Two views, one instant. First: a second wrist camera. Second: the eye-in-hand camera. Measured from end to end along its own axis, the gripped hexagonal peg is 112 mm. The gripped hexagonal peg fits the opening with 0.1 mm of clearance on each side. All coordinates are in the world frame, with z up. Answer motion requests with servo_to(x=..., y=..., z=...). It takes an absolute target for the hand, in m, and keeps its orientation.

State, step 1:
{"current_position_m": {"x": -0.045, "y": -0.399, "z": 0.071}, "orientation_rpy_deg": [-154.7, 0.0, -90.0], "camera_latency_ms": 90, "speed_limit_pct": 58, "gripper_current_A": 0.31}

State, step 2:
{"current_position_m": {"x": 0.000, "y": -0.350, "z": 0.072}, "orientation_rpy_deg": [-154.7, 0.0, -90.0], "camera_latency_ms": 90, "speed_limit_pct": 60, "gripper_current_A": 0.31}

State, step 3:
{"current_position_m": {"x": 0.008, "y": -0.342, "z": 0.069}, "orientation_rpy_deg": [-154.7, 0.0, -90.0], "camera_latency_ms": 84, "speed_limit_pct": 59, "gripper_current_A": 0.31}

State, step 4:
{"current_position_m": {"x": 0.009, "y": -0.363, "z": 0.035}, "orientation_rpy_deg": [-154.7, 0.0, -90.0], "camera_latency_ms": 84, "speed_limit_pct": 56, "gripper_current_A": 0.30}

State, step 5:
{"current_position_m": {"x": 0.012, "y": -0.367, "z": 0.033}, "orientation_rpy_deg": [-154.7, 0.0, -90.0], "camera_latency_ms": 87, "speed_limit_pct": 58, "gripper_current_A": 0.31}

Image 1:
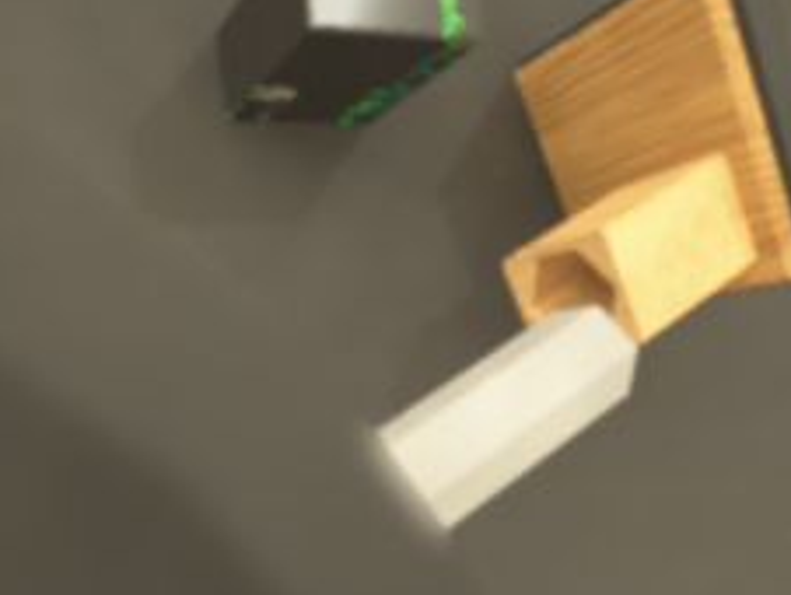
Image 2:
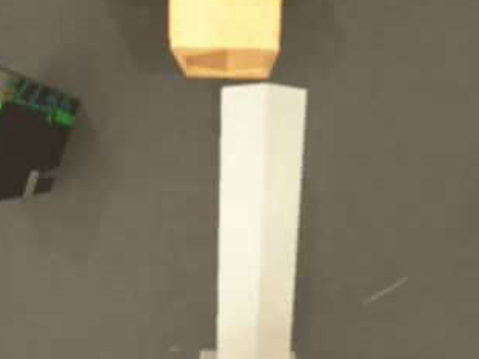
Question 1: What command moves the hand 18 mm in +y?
servo_to(x=0.012, y=-0.349, z=0.033)

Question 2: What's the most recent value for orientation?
[-154.7, 0.0, -90.0]
